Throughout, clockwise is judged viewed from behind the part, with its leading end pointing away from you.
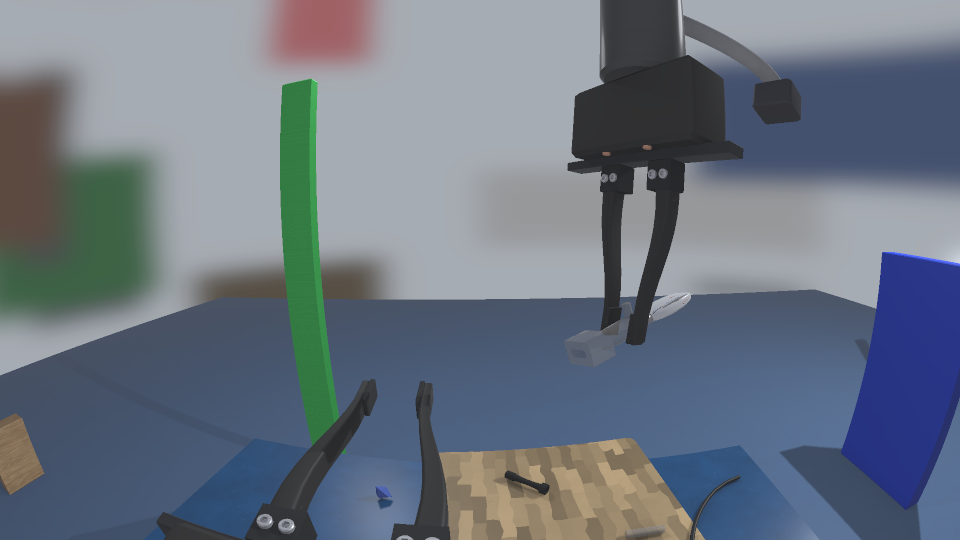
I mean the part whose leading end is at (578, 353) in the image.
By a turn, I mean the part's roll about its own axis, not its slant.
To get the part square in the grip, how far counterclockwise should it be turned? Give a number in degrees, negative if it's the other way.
13
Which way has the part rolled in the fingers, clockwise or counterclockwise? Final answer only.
Clockwise
